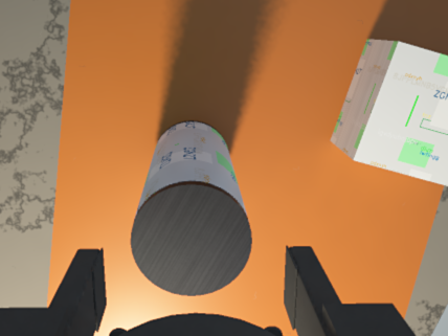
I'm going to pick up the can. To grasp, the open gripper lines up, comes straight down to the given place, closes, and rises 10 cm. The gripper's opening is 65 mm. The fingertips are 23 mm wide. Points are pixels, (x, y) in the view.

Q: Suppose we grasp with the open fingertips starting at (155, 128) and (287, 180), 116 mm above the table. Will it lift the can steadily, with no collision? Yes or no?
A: No
